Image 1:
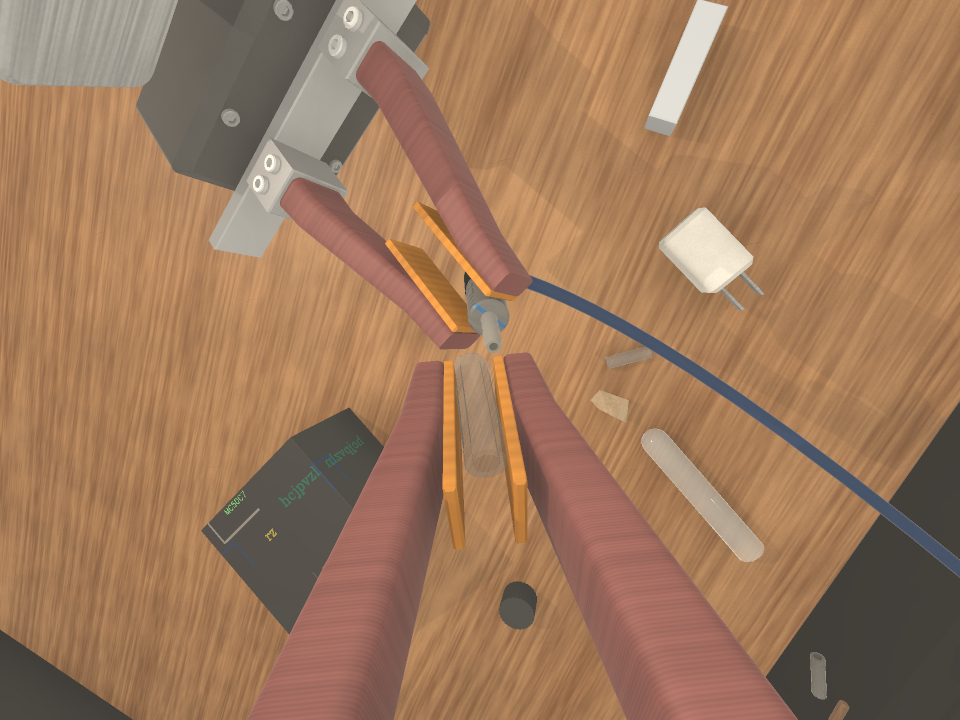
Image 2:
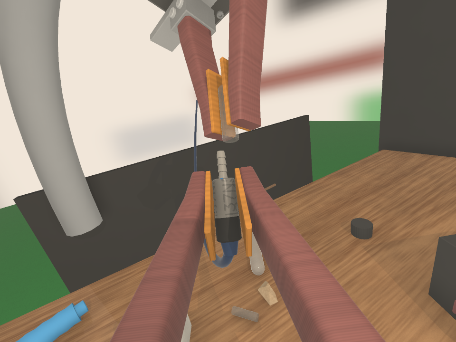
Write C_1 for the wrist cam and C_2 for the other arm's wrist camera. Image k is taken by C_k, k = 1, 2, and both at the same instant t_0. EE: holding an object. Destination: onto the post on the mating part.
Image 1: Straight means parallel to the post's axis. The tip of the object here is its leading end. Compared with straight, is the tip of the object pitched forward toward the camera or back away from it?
The tip is pitched forward toward the camera.
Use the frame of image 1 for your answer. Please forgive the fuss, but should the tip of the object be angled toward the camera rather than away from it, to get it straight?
No
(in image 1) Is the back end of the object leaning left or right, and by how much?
Right, 3°
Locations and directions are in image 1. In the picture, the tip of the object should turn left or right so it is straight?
right
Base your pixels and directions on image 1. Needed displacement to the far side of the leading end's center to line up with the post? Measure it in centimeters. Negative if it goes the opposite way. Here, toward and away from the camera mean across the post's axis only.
-0.16
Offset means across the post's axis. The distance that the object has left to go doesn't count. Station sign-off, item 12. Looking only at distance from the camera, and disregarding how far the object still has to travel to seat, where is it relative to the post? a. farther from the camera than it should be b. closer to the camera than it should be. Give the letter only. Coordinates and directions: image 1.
a
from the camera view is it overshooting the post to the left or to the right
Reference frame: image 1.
to the left
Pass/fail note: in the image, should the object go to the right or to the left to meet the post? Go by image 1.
To the right
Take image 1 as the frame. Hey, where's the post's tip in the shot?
(493, 346)
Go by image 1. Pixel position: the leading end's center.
(470, 365)
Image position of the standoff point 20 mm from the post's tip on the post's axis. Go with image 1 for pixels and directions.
(502, 400)
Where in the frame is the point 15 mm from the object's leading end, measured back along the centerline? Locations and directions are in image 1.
(478, 411)
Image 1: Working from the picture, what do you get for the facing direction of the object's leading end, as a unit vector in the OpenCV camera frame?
[-0.12, -0.61, 0.79]
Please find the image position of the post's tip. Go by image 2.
(220, 151)
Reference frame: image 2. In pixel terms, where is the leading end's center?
(230, 139)
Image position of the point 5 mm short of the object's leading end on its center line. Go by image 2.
(229, 130)
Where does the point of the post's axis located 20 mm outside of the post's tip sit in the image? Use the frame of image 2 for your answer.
(216, 113)
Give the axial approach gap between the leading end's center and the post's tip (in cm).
0.44
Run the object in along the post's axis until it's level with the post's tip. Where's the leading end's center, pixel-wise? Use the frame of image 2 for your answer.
(231, 148)
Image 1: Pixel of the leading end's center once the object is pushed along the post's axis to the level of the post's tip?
(469, 355)
